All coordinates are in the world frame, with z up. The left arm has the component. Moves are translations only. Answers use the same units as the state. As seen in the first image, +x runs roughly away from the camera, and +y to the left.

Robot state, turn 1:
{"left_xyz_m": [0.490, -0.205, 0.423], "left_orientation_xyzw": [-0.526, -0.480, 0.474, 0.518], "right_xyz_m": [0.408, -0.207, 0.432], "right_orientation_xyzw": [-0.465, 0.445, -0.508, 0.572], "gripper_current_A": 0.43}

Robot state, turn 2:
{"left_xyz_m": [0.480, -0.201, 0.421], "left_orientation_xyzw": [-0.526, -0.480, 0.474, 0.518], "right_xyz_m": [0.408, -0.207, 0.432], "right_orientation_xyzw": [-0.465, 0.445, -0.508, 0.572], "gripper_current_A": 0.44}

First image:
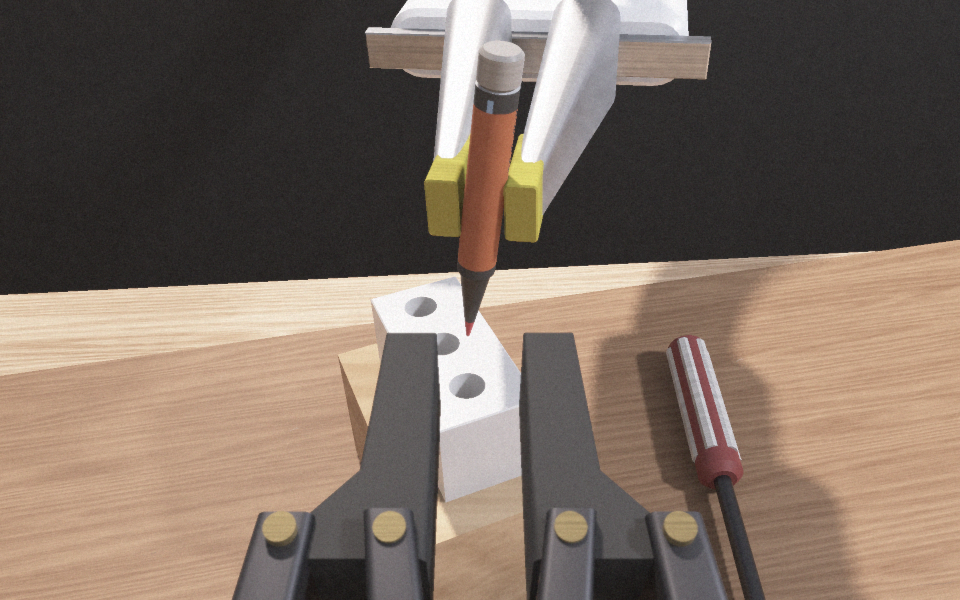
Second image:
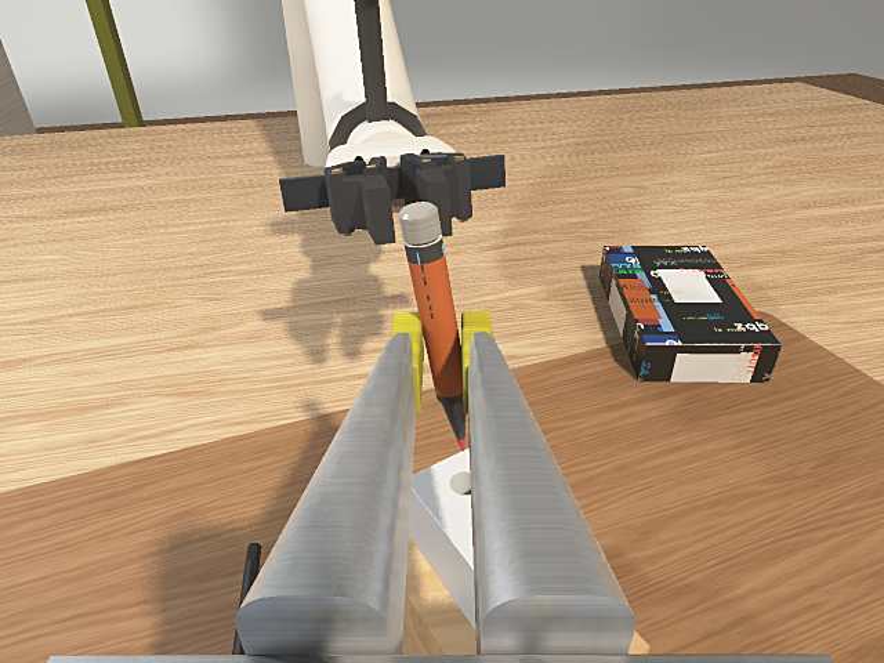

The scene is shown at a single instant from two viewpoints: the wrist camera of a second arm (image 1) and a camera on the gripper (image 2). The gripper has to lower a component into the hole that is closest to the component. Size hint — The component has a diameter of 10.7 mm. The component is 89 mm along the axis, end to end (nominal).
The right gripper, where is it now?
[0.408, -0.207, 0.432]
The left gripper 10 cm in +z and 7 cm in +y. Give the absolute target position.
[0.480, -0.131, 0.521]
